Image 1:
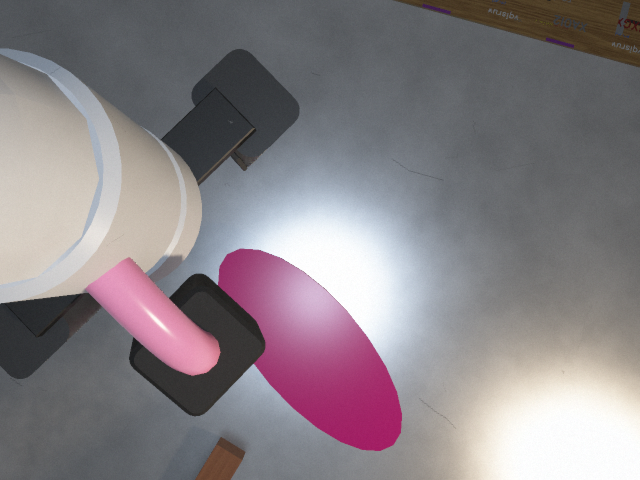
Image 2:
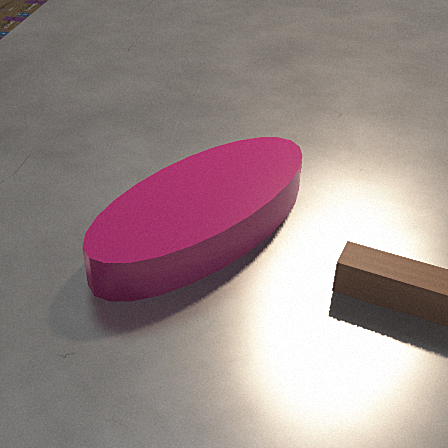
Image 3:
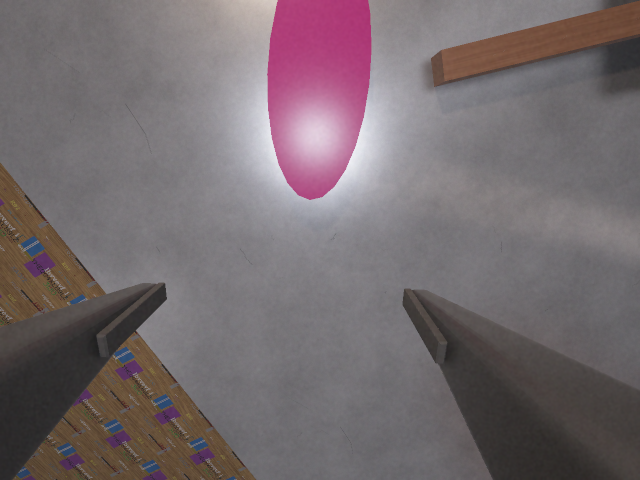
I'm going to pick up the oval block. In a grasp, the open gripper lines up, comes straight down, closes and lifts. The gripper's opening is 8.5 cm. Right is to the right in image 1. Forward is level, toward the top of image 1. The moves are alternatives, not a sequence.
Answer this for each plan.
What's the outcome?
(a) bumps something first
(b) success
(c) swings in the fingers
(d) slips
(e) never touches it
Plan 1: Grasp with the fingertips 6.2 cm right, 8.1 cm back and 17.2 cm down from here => b
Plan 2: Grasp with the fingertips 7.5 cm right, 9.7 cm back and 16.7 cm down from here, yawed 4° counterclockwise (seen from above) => b
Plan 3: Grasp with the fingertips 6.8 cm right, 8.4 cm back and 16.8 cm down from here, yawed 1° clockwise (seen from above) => b
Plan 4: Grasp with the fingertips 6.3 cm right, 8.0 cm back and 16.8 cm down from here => b
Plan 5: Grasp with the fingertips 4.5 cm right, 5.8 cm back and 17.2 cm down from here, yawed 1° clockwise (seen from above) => b
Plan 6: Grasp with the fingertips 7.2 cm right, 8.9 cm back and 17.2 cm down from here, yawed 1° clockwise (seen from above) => b
